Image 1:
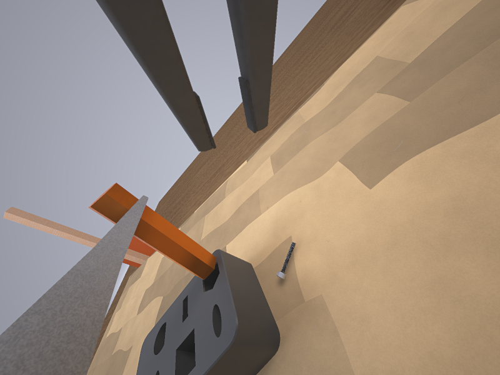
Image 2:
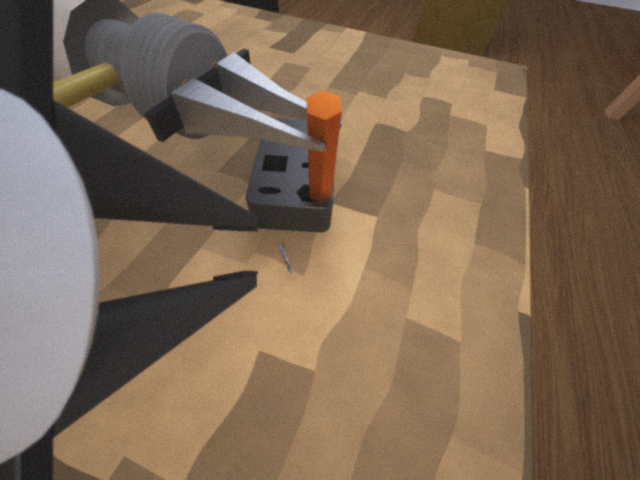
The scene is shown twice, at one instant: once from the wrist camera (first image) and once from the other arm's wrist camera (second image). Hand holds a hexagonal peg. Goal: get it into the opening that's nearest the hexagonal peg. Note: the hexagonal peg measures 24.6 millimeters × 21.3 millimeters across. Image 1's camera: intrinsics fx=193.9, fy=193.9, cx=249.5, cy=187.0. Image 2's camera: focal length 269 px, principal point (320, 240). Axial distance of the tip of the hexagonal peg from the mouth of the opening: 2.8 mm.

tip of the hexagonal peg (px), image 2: (320, 191)
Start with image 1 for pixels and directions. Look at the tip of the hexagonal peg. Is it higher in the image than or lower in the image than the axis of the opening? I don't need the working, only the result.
higher
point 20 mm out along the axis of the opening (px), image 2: (309, 178)
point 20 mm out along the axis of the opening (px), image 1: (191, 269)
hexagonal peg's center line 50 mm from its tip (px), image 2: (321, 160)
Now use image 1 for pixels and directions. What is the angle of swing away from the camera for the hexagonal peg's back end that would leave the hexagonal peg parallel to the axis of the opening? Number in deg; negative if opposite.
+8
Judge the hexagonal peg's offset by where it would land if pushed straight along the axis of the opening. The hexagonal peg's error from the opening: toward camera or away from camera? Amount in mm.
Away from camera, 9 mm.
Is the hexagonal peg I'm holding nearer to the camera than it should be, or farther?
It's farther than it should be.
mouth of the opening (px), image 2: (309, 192)
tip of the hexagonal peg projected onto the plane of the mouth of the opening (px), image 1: (209, 268)
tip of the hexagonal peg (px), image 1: (207, 267)
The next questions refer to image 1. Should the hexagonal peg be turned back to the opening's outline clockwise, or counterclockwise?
counterclockwise
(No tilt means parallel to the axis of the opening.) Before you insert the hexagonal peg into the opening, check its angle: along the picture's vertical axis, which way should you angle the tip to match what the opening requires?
Up
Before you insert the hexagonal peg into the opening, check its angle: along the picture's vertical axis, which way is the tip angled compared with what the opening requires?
Down
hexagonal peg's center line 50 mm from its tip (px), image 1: (165, 238)
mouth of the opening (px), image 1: (210, 276)
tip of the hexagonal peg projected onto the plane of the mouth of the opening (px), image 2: (320, 193)
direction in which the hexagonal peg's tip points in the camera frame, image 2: [-0.02, 0.35, 0.94]
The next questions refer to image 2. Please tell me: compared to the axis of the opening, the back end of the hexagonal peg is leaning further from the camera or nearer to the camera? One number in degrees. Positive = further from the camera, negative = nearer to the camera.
-13
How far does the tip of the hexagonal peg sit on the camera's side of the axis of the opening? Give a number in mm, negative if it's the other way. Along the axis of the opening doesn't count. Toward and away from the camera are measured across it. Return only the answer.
0
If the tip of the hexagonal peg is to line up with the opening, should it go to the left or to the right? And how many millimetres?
left, 11 mm
